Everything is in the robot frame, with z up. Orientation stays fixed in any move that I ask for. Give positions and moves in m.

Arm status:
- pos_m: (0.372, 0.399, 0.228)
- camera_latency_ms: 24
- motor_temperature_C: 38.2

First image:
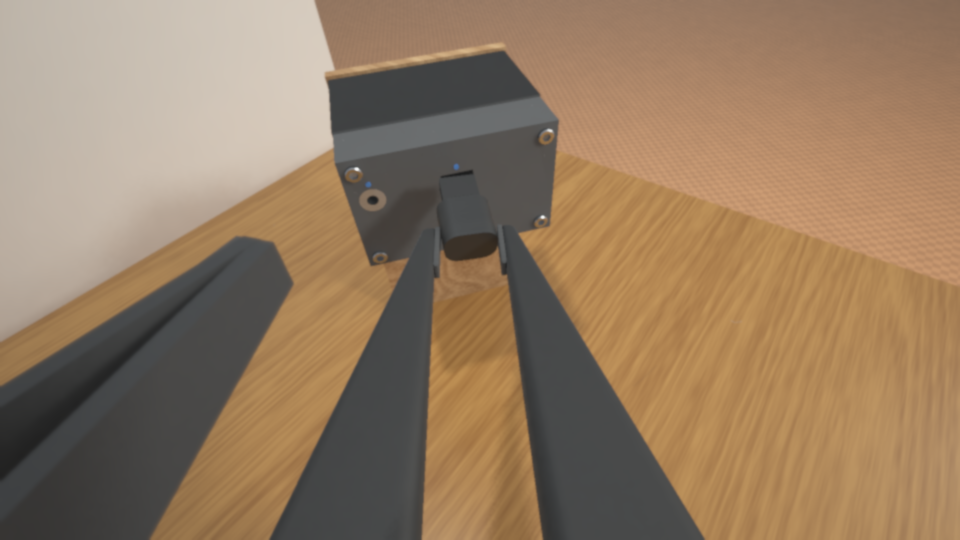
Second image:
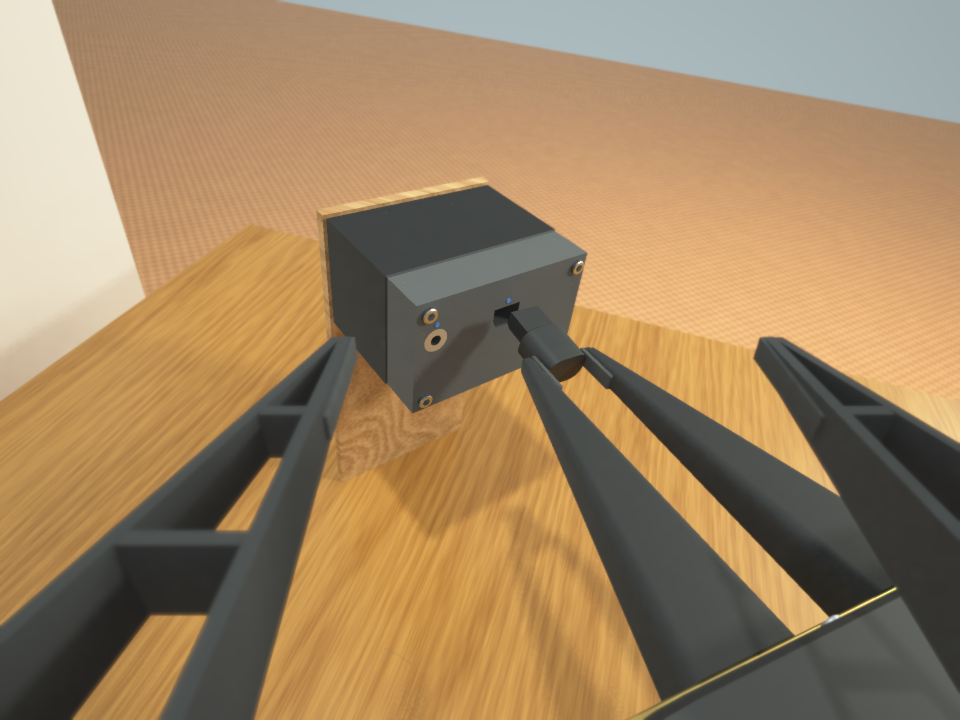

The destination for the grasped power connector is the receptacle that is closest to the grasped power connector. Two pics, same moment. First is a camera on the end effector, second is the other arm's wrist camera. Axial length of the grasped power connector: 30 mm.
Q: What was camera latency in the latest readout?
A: 24 ms
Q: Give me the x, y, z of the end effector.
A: (0.372, 0.399, 0.228)
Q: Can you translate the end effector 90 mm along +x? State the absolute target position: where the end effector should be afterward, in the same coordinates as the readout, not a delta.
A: (0.462, 0.399, 0.228)
